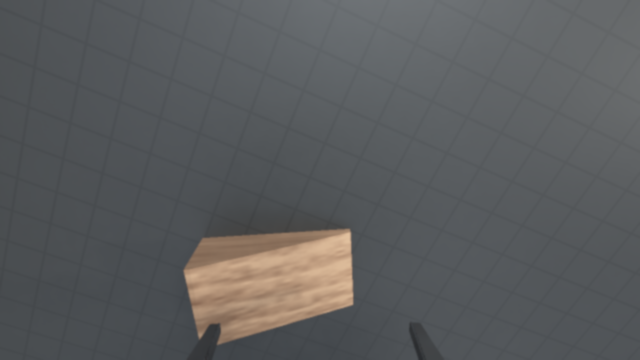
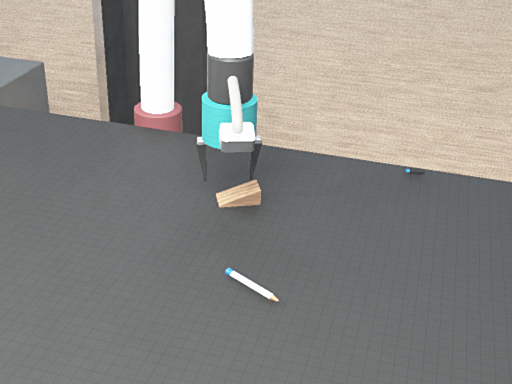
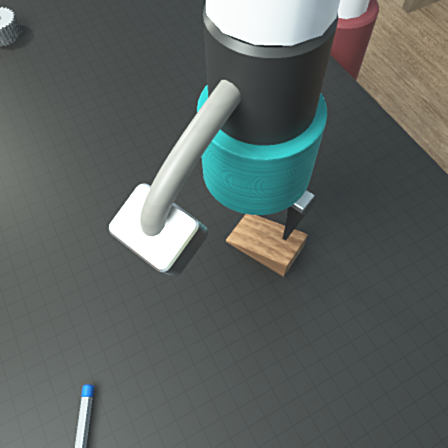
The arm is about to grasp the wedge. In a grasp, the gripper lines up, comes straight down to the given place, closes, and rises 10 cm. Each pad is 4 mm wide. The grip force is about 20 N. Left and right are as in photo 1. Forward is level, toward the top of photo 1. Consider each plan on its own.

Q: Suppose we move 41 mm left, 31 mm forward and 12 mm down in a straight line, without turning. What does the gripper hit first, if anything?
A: Nothing

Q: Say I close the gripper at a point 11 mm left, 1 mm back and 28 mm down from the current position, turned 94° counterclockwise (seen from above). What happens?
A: It's held firmly, and lifts cleanly.

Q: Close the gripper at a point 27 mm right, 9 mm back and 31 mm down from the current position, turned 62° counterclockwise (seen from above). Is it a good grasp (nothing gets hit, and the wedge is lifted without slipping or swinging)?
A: No.

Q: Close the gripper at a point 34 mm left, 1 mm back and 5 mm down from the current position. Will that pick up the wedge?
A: No.

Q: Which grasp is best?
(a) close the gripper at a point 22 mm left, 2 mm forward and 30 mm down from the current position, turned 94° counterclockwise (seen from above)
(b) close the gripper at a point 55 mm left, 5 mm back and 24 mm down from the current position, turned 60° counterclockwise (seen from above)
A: (a)

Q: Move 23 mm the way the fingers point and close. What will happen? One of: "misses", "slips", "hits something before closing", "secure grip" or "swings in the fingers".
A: hits something before closing
